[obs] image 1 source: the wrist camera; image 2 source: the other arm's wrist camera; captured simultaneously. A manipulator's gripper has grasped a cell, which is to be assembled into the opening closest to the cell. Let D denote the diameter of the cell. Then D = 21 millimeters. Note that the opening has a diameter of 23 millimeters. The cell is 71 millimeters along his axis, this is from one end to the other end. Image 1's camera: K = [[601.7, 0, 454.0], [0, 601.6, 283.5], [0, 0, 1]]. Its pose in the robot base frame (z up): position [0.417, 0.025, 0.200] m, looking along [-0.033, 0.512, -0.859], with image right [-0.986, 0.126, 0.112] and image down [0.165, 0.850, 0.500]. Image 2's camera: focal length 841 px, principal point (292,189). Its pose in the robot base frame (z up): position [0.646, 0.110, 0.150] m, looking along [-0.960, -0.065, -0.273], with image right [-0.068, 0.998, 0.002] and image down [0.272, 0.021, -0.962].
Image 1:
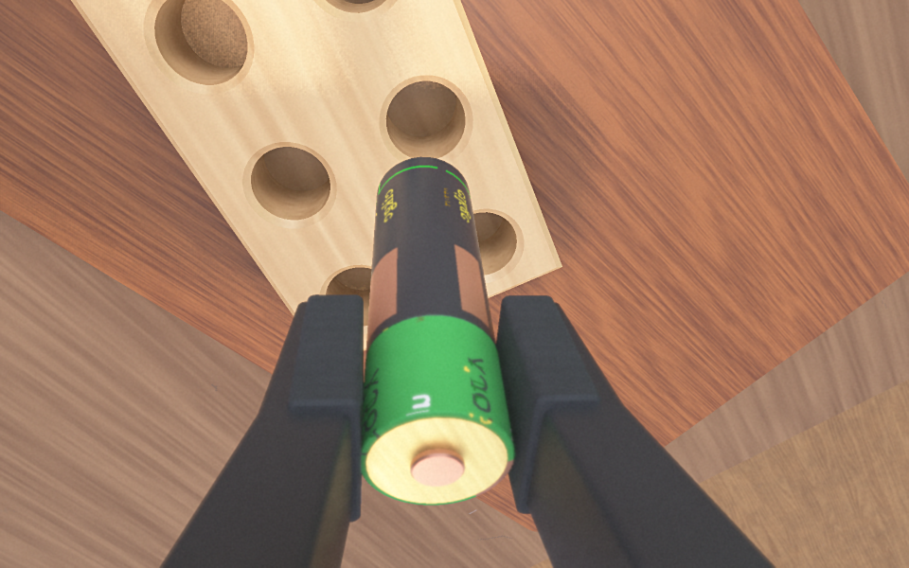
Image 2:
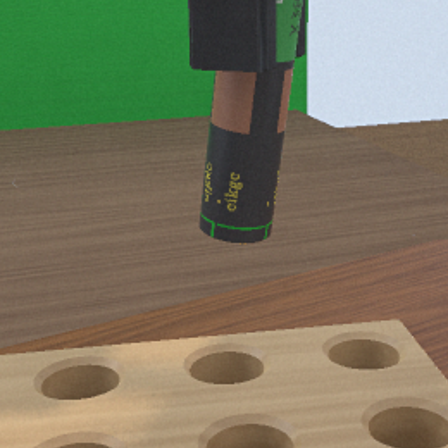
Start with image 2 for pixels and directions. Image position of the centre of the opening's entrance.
(227,362)

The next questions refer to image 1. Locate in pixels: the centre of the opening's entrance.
(426,123)

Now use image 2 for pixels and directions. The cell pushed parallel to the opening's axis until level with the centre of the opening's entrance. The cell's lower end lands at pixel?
(237,370)

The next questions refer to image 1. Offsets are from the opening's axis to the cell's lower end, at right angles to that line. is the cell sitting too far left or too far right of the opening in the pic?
too far left

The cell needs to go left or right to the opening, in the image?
Right

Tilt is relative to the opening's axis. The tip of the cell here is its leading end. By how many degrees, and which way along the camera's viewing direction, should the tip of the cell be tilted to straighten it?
8° away from the camera

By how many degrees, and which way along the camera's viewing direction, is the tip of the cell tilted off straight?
8° toward the camera

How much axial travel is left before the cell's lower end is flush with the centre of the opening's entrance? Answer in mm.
45.2 mm

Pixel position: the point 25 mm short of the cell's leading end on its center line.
(427,264)

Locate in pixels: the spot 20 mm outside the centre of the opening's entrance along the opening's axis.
(432,144)

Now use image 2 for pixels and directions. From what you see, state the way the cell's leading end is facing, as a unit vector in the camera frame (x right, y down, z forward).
[-0.13, 0.93, 0.34]

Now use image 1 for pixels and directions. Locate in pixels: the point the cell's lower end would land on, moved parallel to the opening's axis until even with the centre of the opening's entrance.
(412,139)

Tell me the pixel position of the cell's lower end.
(423,198)

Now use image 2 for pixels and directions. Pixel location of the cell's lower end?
(235,229)

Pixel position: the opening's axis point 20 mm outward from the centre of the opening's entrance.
(225,303)

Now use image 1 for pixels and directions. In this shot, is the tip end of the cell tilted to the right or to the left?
It's tilted to the right.

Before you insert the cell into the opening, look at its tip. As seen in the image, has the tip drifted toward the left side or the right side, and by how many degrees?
The right side, 4 degrees

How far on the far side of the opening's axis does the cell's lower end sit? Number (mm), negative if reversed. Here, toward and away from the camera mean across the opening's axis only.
+3.6
